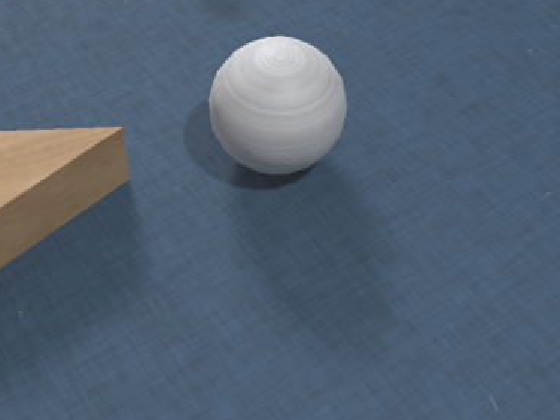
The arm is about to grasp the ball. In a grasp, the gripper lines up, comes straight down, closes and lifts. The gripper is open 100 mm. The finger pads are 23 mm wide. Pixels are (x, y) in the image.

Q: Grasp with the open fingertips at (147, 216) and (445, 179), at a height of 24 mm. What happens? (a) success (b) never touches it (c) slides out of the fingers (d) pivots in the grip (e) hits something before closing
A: b
